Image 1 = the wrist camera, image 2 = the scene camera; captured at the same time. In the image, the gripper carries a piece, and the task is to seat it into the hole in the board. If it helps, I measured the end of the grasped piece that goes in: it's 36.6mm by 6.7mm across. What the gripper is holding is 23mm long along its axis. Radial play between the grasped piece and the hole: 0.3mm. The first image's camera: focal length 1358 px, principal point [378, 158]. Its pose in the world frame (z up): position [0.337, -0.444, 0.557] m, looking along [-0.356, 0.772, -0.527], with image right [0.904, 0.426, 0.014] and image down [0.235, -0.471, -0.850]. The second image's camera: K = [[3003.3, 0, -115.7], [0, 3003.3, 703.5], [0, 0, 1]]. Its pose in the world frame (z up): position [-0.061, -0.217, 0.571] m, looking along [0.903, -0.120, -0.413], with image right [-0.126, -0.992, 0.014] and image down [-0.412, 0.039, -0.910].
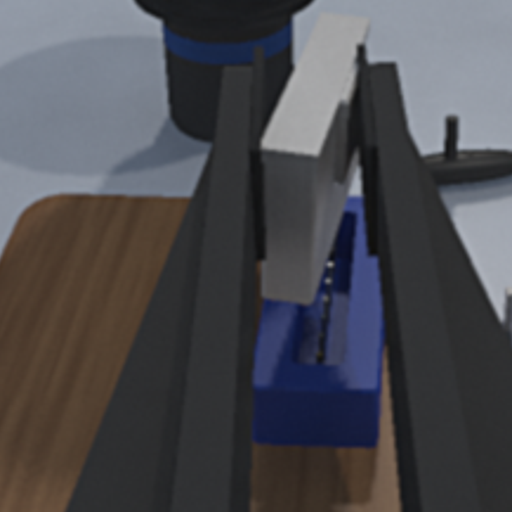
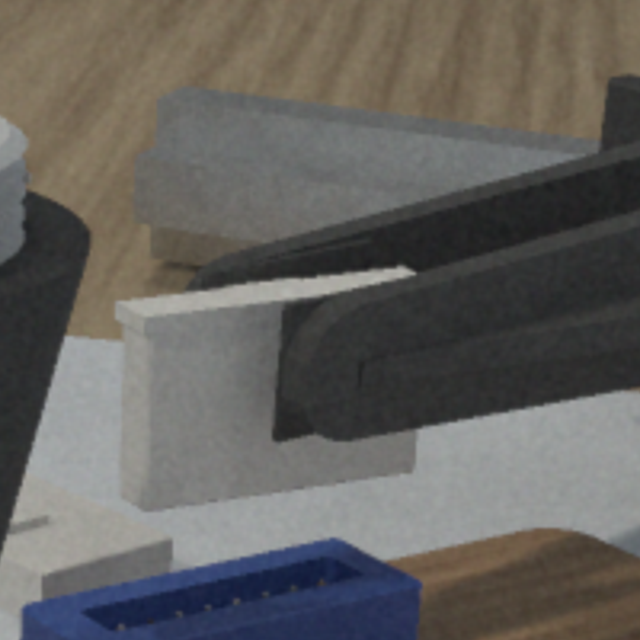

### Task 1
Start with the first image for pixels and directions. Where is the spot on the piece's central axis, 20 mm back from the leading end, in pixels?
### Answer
[318, 99]

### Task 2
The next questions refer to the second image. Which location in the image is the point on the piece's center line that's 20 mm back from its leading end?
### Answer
[276, 319]

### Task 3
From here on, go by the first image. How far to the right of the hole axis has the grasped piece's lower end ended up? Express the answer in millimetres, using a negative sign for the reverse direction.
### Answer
-2

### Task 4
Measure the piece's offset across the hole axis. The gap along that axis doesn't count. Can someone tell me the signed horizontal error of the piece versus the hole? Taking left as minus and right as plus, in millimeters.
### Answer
-2 mm

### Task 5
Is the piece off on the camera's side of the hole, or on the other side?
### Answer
the camera's side

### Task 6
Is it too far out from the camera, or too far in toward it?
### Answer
Too far in toward the camera, 4 mm.

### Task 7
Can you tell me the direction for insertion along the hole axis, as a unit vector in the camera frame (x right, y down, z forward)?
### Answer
[-0.01, 0.85, 0.53]

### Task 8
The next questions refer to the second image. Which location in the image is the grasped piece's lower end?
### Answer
[268, 484]

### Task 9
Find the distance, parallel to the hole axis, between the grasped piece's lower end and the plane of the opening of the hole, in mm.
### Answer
13 mm

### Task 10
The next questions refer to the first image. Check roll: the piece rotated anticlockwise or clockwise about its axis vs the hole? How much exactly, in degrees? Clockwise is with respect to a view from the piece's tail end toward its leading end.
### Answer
Clockwise, 7°

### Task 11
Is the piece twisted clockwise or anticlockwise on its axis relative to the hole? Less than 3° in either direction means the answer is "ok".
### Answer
Clockwise

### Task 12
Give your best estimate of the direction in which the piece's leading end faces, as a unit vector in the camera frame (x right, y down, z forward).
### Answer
[-0.05, 0.85, 0.53]

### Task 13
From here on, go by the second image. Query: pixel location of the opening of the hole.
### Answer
[224, 592]

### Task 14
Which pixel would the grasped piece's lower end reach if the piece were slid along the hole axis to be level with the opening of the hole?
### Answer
[261, 589]

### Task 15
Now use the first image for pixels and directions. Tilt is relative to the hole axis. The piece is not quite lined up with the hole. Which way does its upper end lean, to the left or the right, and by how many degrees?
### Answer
To the right, 2°

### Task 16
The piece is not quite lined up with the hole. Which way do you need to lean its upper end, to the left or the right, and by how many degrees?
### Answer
To the left, 2°

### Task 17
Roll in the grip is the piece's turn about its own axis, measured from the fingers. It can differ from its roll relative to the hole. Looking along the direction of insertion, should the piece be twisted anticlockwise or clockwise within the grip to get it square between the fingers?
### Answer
anticlockwise

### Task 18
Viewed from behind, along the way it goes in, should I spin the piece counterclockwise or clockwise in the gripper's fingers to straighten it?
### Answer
counterclockwise

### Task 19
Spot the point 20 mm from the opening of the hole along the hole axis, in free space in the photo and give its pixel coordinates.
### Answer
[325, 166]

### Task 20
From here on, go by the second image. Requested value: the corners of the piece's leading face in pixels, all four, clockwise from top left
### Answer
[117, 496], [386, 457], [416, 472], [144, 513]

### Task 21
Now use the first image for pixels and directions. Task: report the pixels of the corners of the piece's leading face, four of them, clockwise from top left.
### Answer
[317, 153], [360, 159], [311, 306], [260, 299]

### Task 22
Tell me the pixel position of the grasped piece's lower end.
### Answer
[314, 223]

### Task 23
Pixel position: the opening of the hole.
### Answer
[326, 281]

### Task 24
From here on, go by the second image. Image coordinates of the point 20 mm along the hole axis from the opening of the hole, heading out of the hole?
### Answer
[234, 433]

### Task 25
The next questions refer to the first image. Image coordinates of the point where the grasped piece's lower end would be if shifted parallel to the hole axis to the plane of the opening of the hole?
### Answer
[315, 300]

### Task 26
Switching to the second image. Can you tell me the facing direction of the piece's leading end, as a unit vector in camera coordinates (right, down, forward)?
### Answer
[0.01, 0.92, 0.38]
